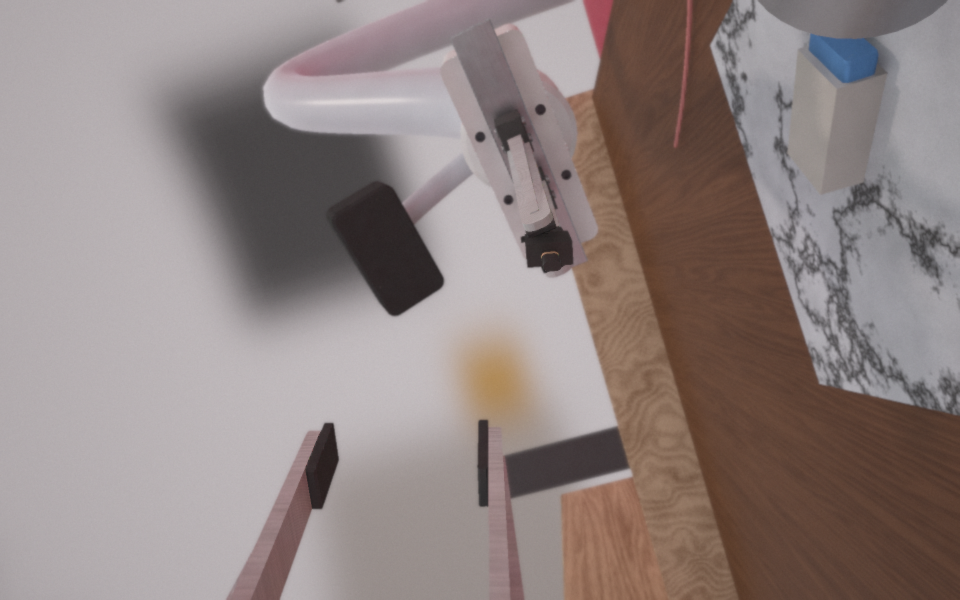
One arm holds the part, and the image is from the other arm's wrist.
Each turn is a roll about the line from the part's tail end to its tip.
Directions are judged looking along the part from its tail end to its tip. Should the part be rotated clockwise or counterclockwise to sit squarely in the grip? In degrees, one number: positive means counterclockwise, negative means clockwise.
-19

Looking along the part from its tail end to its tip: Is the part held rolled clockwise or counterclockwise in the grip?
Counterclockwise

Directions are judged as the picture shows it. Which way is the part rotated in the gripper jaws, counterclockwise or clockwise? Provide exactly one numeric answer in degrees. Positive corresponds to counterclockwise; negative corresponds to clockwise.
-19

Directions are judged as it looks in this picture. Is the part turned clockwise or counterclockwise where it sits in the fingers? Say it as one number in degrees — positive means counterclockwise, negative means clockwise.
-19
